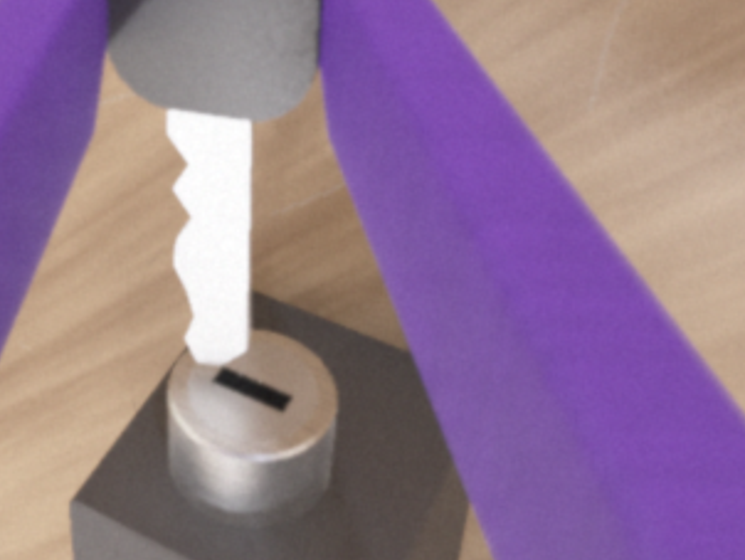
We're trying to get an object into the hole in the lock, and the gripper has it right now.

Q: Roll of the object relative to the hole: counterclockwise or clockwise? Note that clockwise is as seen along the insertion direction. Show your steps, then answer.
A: Across its leading end, its midline runs from (199, 354) to (221, 359)
Matched to the hole, that would run from (200, 353) to (220, 361)
So it's rolled about 13° counterclockwise
Answer: counterclockwise

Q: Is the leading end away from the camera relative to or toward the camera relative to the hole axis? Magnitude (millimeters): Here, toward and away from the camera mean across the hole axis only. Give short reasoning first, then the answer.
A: Leading end at (210, 357), hole at (252, 389)
Gap along the axis ≈ 2.2 mm
Pushed straight in, it lands at (210, 371)
Its miss has a component of 15.8 px away from the camera
Scale that way ≈ 6.95 px/mm
Offset = 15.8 / 6.95 = 2.3 mm
Answer: away, 2.3 mm

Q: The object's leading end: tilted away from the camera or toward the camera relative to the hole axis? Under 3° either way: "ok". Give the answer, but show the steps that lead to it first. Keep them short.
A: Leading end at (210, 357)
30 mm back along its center line: (211, 126)
If it were straight, that would be at (213, 142)
The difference has a component of 17.7 px away from the camera
At about 6.12 px/mm, that's 17.7 / 6.12 = 2.9 mm
Its rear end leans asin(2.9 / 30) = 6° that way, so its leading end points toward the camera
Answer: toward
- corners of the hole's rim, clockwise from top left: (222, 365), (294, 396), (283, 413), (210, 381)
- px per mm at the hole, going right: 9.1
